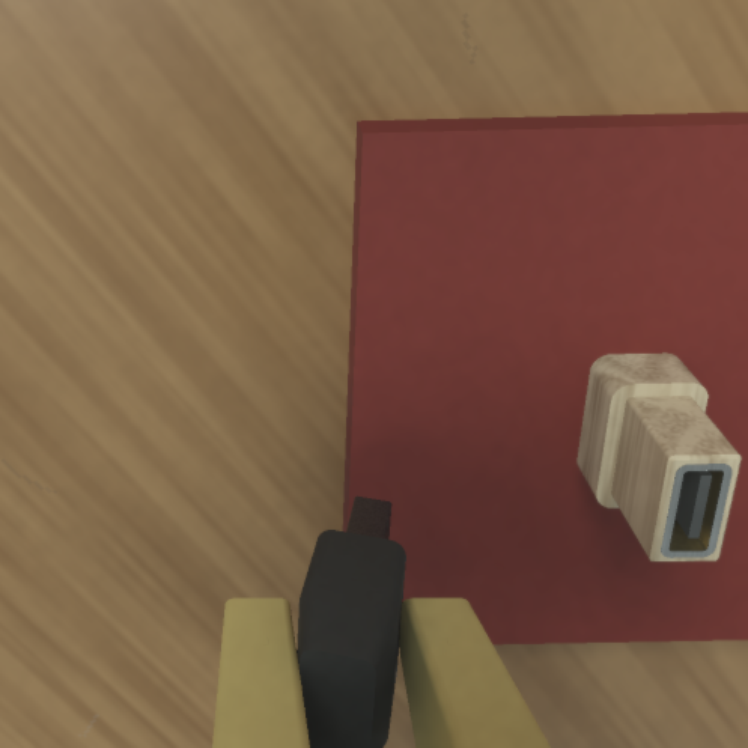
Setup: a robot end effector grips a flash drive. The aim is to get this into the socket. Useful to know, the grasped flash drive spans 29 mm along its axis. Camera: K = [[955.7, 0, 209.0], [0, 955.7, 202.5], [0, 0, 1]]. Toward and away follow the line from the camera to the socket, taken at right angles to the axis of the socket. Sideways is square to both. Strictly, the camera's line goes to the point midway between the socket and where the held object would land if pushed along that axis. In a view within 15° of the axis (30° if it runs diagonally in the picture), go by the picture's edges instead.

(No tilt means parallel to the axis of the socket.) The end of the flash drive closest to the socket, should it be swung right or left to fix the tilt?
It should be swung left.

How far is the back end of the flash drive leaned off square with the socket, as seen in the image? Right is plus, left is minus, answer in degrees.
-11°

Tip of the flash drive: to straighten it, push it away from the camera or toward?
Toward

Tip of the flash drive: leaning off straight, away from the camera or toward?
Away

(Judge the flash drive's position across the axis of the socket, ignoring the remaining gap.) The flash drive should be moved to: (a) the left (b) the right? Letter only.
b

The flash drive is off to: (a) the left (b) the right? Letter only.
a

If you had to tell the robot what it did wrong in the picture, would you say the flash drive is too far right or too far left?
I'd say it's too far left.
